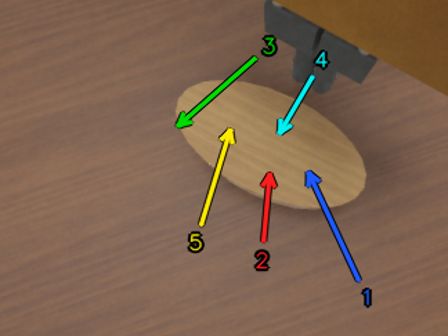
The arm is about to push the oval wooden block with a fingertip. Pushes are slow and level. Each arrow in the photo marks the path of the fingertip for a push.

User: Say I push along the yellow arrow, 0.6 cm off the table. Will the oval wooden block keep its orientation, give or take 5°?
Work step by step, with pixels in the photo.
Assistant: The push goes from (201, 224) to (230, 130).
In the photo, it goes mostly up.
The center of mass is at (270, 148).
The push's line passes left of the center of mass.
Pushing up, left of the center of mass, turns it clockwise.
Answer: No.
